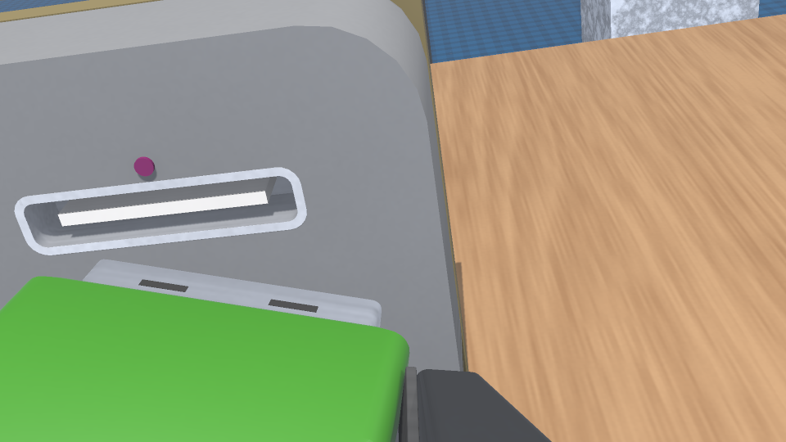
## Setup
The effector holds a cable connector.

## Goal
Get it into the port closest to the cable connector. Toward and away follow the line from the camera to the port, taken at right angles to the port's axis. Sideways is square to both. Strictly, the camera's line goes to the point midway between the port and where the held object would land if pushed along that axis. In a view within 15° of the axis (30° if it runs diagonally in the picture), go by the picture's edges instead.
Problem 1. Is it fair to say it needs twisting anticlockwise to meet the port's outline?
Yes
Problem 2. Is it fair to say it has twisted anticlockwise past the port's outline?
No
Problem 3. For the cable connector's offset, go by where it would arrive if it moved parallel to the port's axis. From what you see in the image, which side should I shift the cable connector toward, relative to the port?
The left
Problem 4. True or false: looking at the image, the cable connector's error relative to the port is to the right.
True
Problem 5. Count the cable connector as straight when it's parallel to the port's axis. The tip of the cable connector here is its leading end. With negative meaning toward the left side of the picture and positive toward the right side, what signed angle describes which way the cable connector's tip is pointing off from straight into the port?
+6°
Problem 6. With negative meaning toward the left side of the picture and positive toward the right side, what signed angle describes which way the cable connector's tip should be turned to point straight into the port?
-6°
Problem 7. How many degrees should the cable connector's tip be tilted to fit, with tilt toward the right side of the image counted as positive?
-6°
